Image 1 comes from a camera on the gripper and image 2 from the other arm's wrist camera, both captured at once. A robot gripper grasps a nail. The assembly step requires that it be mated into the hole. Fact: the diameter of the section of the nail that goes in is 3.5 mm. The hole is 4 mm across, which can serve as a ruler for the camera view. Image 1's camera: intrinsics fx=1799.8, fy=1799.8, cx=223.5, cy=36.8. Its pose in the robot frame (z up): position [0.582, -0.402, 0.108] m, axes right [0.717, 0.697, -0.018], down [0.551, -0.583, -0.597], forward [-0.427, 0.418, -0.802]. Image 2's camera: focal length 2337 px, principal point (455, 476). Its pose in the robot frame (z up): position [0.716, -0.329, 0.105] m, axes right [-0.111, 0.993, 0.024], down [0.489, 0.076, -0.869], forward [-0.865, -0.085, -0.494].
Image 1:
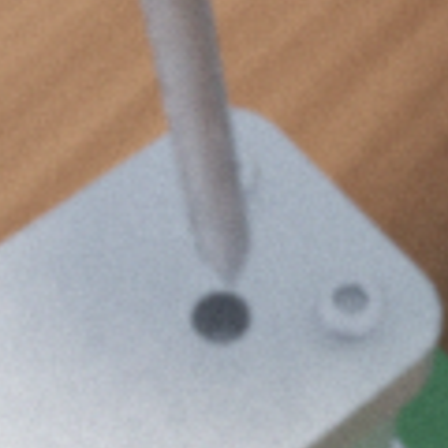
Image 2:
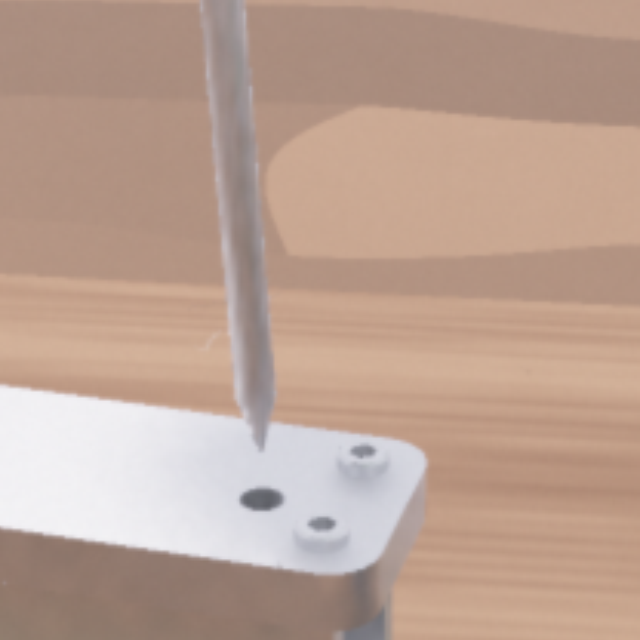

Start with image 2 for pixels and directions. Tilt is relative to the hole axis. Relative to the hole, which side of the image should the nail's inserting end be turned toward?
Left

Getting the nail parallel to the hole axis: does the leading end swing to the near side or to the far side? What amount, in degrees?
Far side, 3°

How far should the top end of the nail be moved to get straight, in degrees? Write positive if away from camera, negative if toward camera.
-3°

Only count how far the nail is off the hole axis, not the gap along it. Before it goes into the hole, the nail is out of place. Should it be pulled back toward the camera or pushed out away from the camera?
Pushed out

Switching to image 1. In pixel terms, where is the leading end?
(231, 284)

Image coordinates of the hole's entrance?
(221, 317)

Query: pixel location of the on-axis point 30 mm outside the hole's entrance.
(210, 47)

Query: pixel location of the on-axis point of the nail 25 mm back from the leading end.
(187, 59)

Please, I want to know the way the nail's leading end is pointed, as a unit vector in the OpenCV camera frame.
[0.09, 0.58, 0.81]

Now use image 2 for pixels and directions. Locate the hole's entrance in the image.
(262, 499)

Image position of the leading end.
(260, 450)

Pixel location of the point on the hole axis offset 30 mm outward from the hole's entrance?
(255, 180)

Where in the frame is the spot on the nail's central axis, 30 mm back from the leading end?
(232, 115)

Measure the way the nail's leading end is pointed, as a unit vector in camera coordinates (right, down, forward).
[0.04, 0.89, 0.45]

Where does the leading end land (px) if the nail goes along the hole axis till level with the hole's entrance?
(261, 504)

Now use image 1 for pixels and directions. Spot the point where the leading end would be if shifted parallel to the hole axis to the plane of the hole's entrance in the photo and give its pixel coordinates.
(232, 324)

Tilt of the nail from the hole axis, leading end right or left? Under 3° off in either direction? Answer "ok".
Right

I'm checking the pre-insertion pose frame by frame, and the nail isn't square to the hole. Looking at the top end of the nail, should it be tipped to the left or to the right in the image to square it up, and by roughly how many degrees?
To the right, about 4°
